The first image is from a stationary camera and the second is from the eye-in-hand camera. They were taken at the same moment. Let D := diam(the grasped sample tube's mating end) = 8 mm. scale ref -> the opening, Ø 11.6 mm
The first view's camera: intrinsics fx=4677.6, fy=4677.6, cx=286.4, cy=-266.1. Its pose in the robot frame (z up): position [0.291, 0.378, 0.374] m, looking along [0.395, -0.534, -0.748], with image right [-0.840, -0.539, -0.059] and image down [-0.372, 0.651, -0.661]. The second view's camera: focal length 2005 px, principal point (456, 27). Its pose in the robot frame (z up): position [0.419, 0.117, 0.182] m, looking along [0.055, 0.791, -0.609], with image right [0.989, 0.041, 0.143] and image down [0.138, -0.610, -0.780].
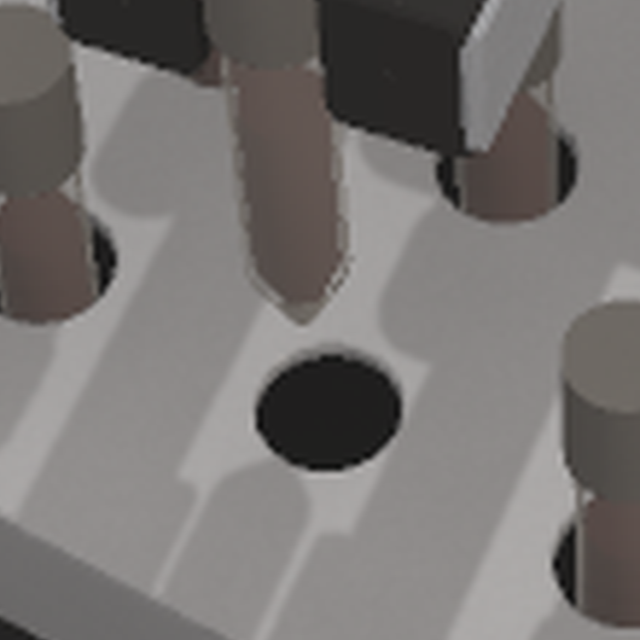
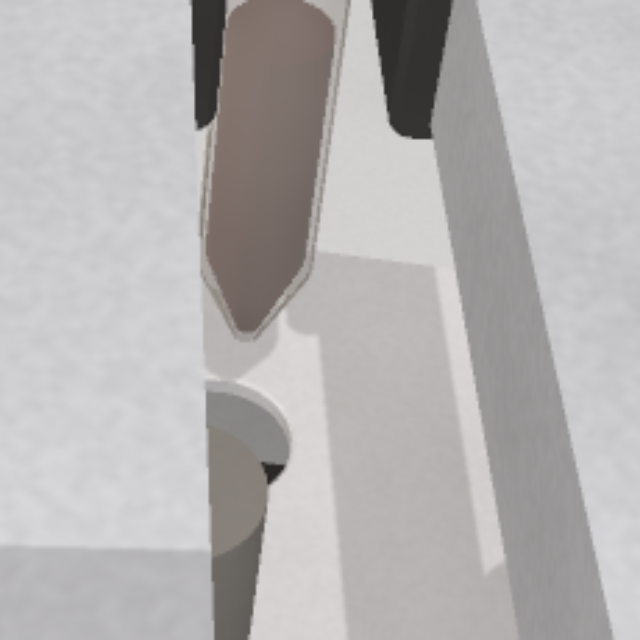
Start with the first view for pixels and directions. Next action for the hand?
It's lined up and straight, so push it straight in.
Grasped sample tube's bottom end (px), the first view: (303, 315)
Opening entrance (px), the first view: (327, 406)
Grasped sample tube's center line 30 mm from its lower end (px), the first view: (279, 76)
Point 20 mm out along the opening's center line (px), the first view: (313, 258)
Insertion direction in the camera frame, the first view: [0.06, 0.66, 0.75]
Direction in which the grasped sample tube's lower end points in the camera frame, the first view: [0.06, 0.66, 0.75]
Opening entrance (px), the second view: (213, 437)
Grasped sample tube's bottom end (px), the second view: (246, 331)
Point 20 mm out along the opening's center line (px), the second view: (234, 243)
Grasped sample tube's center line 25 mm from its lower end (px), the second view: (278, 58)
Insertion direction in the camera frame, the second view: [-0.14, 0.78, 0.61]
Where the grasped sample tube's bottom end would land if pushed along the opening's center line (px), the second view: (233, 438)
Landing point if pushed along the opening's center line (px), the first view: (311, 398)
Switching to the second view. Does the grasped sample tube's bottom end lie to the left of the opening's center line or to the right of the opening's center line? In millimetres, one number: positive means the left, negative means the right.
-1.5
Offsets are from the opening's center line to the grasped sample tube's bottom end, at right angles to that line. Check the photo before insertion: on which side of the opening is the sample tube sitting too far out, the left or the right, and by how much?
The right, 1.5 mm
